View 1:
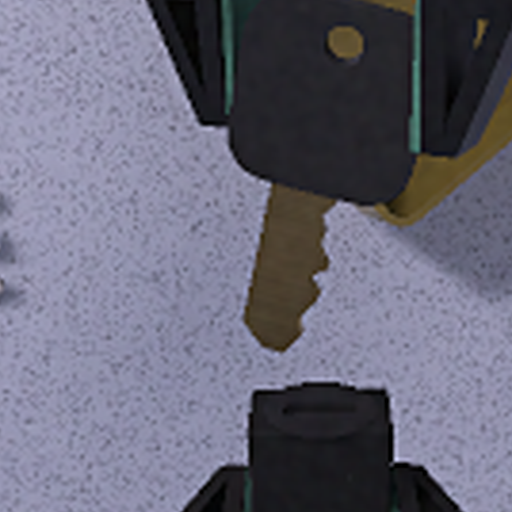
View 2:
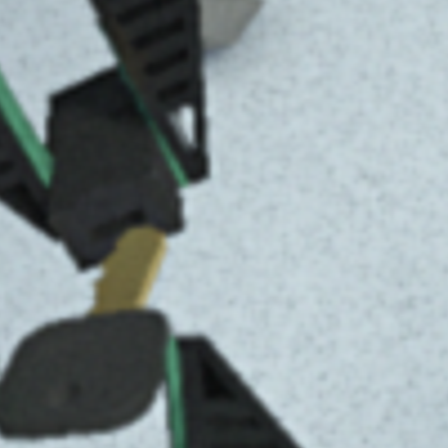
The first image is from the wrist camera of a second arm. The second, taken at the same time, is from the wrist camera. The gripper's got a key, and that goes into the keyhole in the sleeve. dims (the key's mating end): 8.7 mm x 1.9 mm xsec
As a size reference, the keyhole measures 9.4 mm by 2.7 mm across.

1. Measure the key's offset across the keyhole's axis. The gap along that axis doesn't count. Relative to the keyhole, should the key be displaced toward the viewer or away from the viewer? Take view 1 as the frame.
Away from the viewer
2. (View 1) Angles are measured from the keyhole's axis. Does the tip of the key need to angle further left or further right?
Further right
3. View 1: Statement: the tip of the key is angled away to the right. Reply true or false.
false
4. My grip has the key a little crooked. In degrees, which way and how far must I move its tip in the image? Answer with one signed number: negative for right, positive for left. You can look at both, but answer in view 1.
-13°
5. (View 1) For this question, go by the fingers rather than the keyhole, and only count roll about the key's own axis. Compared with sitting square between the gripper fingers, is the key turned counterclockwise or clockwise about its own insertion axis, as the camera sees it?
Counterclockwise
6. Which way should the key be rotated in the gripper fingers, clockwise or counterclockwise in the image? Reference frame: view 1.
Clockwise
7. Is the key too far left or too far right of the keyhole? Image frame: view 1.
left
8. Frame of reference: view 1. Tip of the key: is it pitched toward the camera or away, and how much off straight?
Away, 8°
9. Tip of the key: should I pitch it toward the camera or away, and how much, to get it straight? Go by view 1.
Toward, 8°
